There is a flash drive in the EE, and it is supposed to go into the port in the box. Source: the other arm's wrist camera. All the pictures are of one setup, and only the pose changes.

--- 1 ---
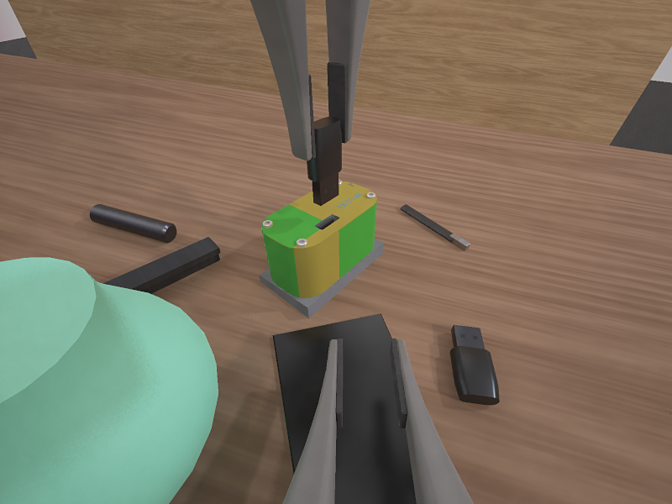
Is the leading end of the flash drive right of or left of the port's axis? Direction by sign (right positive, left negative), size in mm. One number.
0

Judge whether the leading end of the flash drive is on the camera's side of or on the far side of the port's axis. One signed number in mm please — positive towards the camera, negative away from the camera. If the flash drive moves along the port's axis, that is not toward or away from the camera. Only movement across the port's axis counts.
0

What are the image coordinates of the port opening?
x=327, y=221

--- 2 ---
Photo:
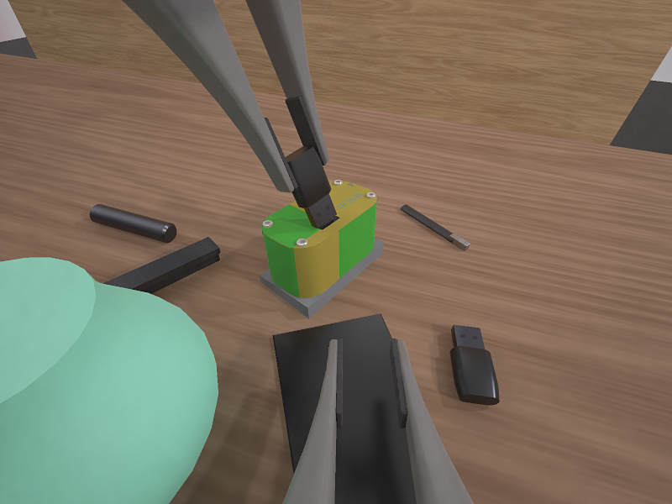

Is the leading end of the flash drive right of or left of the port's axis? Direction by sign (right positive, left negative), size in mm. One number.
-1

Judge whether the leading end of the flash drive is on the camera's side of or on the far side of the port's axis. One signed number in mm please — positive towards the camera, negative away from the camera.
1

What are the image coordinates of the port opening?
x=327, y=221

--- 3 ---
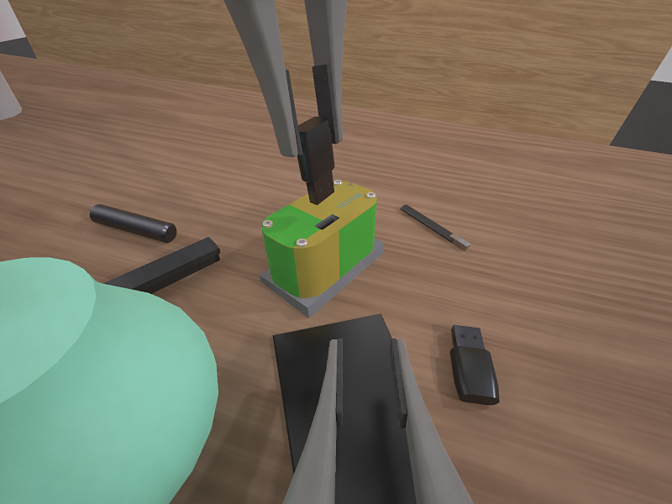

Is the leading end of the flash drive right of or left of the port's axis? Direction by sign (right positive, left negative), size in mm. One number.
-2

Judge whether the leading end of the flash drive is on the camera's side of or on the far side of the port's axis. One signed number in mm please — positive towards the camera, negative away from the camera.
-2

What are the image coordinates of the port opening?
x=327, y=221

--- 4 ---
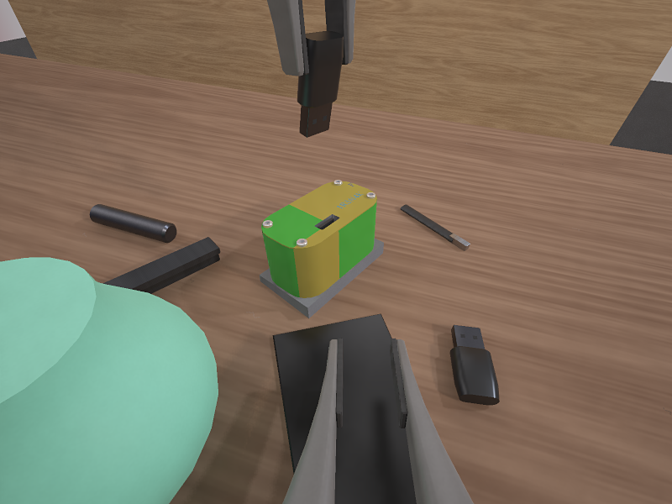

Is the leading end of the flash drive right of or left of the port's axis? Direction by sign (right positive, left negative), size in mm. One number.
-3

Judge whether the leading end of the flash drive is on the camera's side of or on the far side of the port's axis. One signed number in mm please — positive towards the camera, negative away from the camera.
-4

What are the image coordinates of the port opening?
x=327, y=221

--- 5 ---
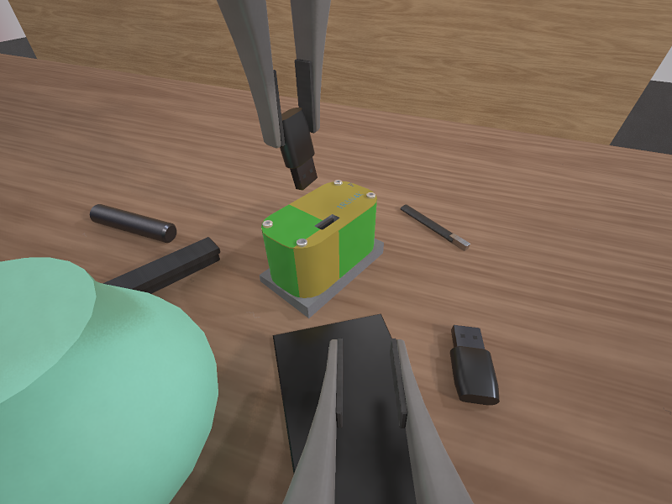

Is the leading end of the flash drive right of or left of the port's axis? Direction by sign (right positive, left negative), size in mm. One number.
-8

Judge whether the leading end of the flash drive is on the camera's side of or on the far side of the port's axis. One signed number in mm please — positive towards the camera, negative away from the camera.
-17

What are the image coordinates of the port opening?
x=327, y=221

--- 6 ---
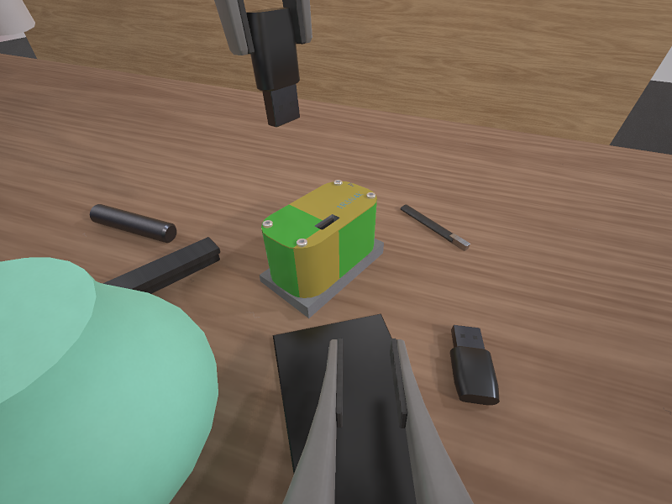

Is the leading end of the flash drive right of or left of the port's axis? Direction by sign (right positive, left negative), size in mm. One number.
-14

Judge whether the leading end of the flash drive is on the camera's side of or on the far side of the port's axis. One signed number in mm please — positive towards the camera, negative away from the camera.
2

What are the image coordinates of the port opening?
x=327, y=221

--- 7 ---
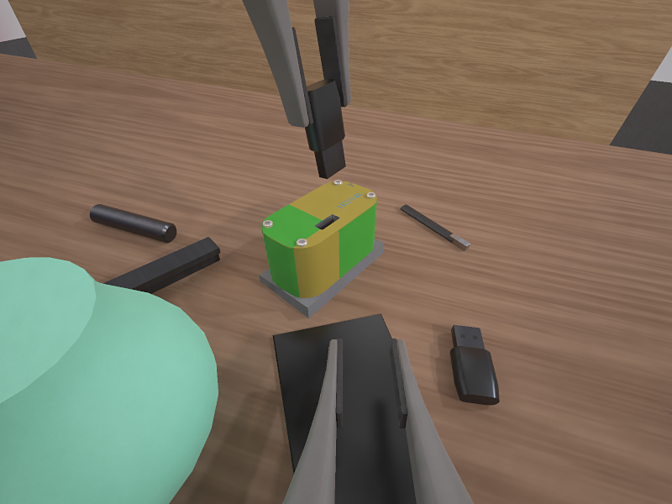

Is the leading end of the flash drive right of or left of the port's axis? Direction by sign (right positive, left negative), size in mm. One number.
3

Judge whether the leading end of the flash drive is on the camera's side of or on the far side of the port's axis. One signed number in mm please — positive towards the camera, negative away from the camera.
2

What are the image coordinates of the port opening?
x=327, y=221

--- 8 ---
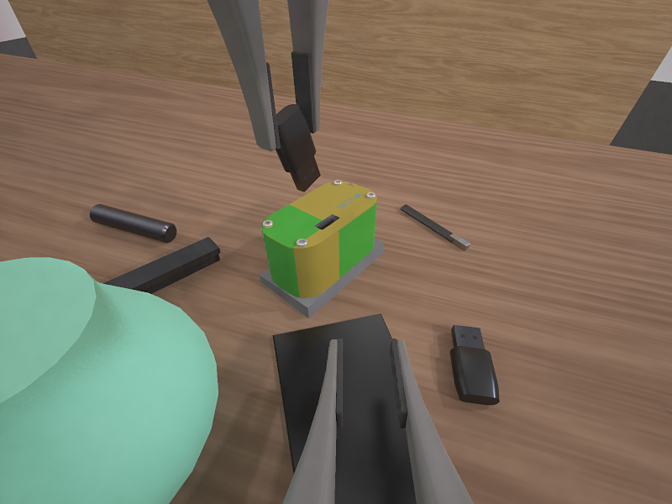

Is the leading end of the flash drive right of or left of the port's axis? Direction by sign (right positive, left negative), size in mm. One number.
-7

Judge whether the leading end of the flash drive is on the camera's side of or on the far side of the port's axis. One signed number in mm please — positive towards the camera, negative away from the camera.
-8

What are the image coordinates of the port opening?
x=327, y=221
